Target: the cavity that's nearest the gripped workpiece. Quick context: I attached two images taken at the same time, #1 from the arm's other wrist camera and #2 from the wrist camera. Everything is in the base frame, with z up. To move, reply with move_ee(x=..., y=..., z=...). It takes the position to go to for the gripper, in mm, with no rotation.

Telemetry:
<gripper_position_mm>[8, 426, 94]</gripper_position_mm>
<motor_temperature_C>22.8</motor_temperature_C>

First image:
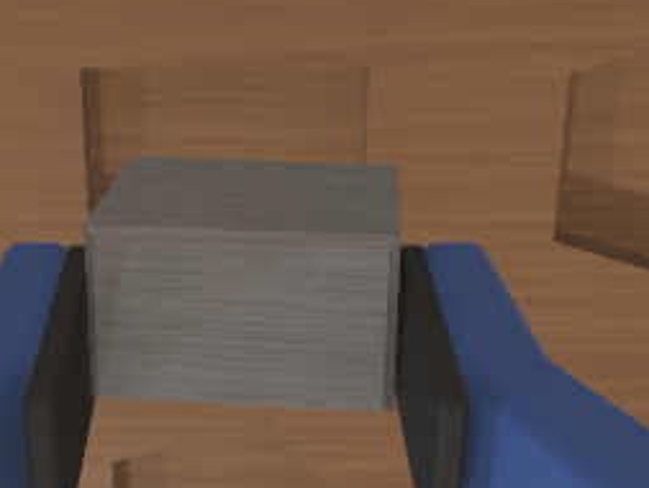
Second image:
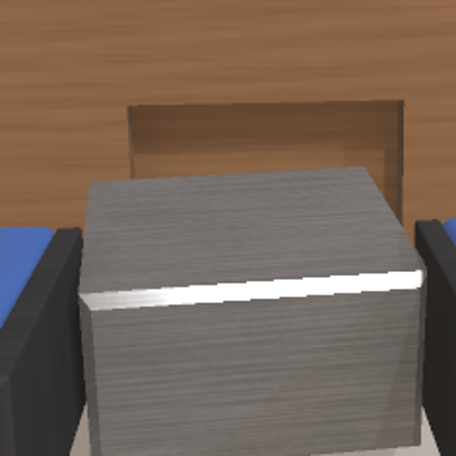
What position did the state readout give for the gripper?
[8, 426, 94]

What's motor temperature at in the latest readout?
22.8 C
